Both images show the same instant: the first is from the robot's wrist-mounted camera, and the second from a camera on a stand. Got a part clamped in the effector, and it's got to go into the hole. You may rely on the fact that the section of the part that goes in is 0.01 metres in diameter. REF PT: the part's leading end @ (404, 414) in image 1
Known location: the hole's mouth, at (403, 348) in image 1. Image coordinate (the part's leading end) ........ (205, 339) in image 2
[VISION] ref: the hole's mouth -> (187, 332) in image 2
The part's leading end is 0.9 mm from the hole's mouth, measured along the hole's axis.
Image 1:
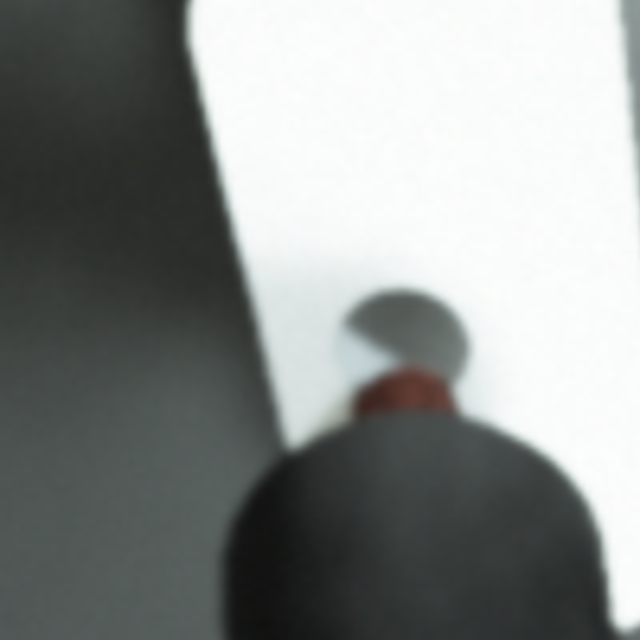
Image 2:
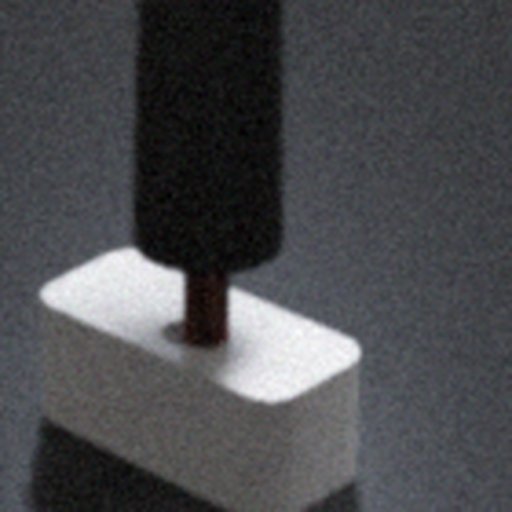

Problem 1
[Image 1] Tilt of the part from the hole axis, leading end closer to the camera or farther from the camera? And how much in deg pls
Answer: 0°

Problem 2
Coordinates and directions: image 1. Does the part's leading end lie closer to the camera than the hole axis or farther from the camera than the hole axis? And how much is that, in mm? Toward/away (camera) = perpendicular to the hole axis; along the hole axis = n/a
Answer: farther, 6 mm

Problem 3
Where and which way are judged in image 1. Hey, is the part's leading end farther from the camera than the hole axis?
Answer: yes
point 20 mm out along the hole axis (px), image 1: (414, 488)
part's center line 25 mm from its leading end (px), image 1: (418, 594)
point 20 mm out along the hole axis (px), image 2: (188, 246)
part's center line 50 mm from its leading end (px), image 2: (208, 118)
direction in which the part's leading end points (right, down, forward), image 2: [0.05, 0.90, 0.44]
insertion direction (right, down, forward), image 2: [0.05, 0.90, 0.44]
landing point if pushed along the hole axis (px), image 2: (205, 343)
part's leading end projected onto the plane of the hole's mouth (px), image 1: (404, 408)
